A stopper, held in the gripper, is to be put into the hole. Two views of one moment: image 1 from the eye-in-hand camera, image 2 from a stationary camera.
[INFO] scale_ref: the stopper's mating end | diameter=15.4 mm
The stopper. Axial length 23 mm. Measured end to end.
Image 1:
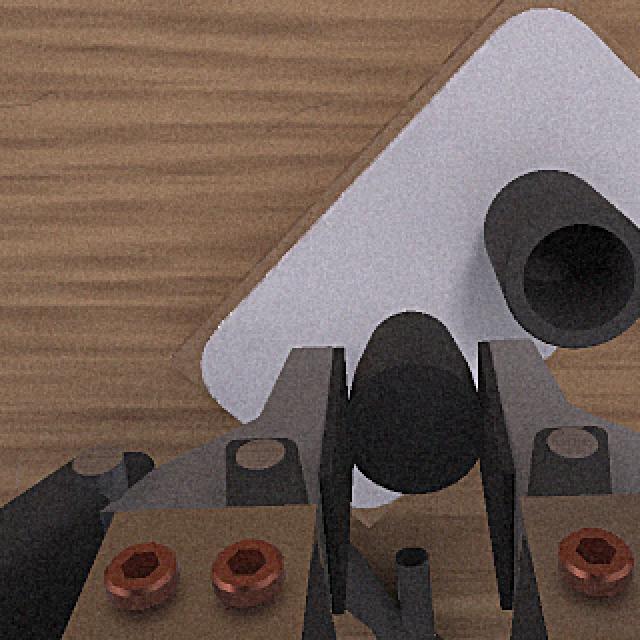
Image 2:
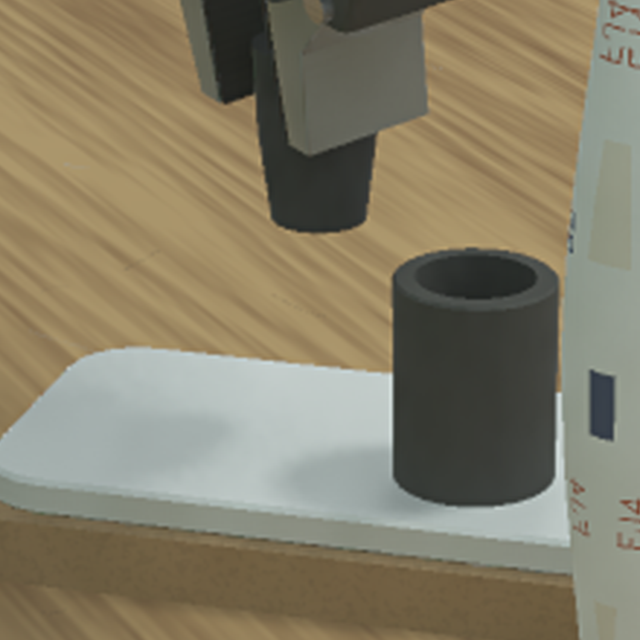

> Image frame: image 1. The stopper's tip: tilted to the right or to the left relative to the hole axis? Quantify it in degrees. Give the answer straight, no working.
0°
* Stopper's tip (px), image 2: (319, 216)
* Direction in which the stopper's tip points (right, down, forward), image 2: [-0.04, 0.90, 0.43]
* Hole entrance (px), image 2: (475, 276)
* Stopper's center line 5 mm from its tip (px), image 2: (318, 180)
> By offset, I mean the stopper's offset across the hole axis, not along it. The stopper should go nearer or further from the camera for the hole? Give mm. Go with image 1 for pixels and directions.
Nearer, 2.3 mm.
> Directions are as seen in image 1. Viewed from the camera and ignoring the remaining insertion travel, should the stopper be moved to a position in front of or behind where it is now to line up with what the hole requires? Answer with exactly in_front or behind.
in_front
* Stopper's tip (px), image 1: (411, 353)
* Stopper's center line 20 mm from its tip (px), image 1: (414, 417)
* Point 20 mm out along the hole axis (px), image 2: (477, 125)
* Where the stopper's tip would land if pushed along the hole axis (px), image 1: (411, 347)
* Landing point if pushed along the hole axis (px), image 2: (319, 231)
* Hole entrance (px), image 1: (579, 278)
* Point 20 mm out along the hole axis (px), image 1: (614, 328)
